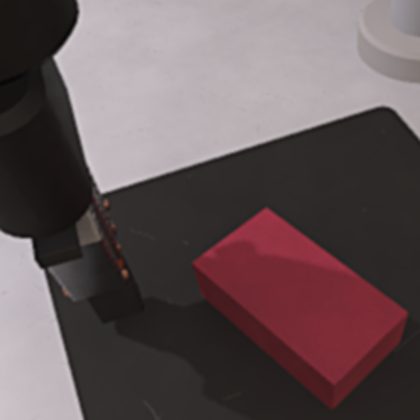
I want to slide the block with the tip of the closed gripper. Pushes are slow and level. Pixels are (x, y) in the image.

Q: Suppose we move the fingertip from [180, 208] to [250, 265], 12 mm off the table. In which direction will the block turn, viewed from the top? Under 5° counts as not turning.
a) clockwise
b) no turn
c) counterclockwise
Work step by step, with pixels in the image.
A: In the image, it goes mostly right.
The center of mass is at [297, 303].
The push's line passes through the center of mass.
Pushing right, through the center of mass, slides it with almost no turn.
Answer: b
